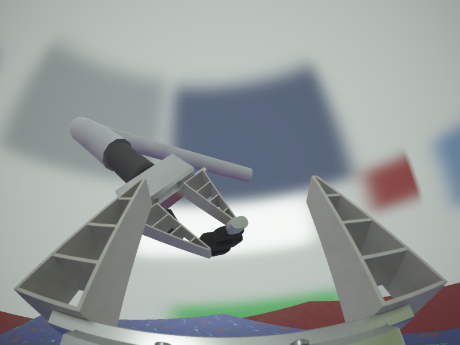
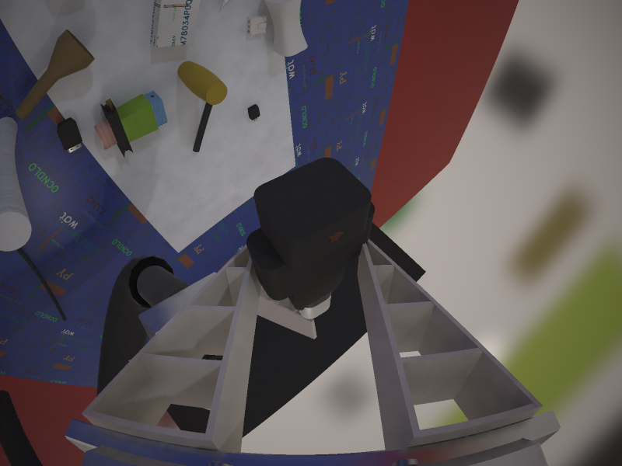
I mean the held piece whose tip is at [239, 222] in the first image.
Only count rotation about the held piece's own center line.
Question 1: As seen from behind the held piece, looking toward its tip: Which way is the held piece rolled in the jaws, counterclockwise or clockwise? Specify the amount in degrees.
counterclockwise, 31.9°
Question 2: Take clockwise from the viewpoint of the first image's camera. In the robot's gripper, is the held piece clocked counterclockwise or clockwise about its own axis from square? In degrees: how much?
clockwise, 31.9°
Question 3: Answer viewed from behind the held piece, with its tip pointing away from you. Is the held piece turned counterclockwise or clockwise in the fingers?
counterclockwise
